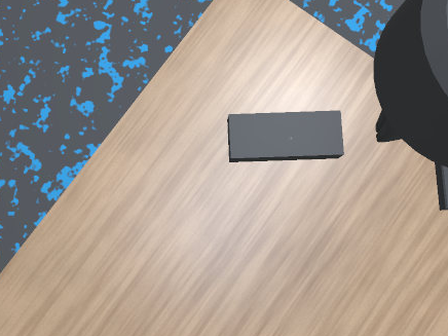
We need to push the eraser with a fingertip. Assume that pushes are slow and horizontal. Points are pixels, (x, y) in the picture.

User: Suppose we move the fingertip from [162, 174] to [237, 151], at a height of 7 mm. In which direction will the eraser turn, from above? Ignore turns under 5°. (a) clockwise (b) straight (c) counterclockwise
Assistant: b
